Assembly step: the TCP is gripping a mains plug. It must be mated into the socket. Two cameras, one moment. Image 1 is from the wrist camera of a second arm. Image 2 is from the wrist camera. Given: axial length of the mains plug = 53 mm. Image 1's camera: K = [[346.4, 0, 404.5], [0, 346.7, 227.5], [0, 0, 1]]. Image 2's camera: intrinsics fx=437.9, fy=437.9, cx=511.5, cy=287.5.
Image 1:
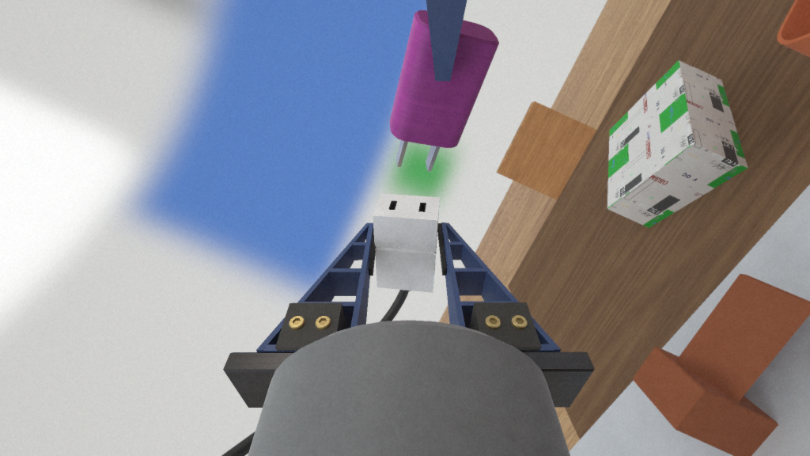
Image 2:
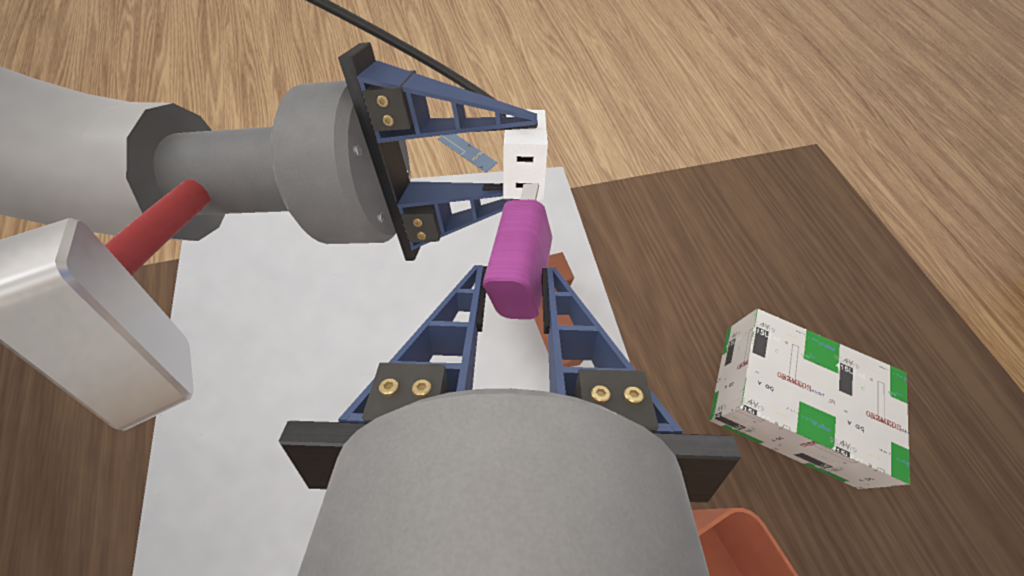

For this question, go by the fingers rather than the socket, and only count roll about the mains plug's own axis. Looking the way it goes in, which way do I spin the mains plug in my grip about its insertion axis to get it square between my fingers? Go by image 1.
Clockwise

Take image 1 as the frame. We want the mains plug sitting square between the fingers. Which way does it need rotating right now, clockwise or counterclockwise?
It needs rotating clockwise, by 15°.

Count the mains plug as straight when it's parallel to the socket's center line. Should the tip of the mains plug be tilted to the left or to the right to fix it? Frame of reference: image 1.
The tip should be tilted to the right.

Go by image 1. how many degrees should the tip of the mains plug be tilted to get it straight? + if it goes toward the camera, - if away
+11°

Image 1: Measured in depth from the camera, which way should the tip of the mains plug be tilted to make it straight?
Toward the camera

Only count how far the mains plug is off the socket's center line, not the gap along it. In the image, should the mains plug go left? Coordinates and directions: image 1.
Yes

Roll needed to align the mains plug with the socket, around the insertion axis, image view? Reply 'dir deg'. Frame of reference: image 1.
cw 14

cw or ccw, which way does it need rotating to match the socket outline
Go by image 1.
cw

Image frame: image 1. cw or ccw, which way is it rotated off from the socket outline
ccw

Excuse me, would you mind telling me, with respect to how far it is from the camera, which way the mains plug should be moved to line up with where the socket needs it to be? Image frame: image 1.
Nearer the camera

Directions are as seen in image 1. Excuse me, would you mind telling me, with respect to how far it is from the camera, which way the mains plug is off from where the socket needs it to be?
Too far from the camera
